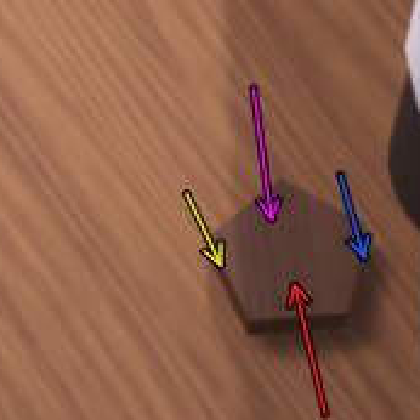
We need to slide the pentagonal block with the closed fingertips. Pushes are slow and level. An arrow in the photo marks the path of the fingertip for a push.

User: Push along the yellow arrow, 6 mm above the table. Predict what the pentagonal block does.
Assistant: It slides, and turns counterclockwise by about 25° (seen from above).
